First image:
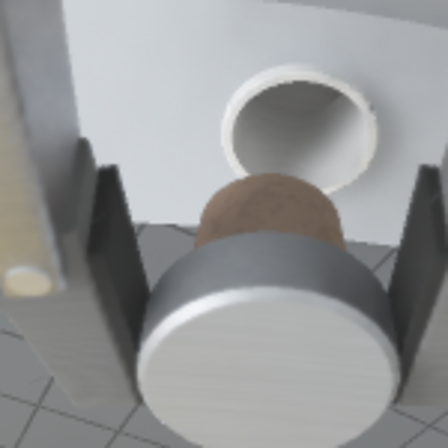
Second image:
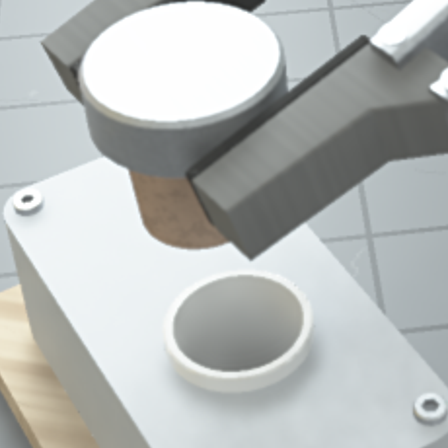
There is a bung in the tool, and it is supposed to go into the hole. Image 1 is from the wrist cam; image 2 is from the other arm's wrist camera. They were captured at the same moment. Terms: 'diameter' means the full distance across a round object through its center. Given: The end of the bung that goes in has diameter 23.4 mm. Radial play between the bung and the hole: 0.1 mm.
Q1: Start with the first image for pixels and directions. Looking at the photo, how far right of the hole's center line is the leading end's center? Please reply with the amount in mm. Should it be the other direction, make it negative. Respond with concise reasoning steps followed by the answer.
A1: Leading end at (270, 230), hole at (300, 139)
Gap along the axis ≈ 25.2 mm
Pushed straight in, it lands at (269, 145)
Its miss has a component of 30.5 px left
Scale that way ≈ 5.79 px/mm
Offset = 30.5 / 5.79 = 5.3 mm
Answer: -5.3
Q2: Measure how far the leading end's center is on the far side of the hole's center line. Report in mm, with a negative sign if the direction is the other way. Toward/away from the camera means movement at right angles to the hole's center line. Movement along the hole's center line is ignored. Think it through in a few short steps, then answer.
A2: The first image: leading end at (270, 230), hole at (300, 139)
The second image: leading end at (202, 206), hole at (238, 321)
Let g be the gap along the axis, d the offset away from the first image's camera, and s the offset to the right in the first image
s ≈ -5.3 mm
In the first image it looks 13.8 mm out along the axis: 0.52 g + 0.86 d + 0.03 s = 13.8
In the second image it looks 20.2 mm out along the axis: 0.69 g - 0.38 d - 0.61 s = 20.2
Solving: g = 25.2 mm, d = 1.0 mm
Answer: +1.0
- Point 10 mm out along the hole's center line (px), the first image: (302, 169)
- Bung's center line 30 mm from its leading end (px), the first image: (268, 377)
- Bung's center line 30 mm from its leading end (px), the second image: (183, 68)
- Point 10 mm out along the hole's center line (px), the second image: (233, 282)
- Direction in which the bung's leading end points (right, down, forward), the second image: [0.02, 0.80, 0.60]
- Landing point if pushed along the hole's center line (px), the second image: (215, 309)
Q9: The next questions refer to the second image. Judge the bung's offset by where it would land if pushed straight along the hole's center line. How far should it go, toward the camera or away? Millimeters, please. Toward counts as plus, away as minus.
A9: +3.9 mm
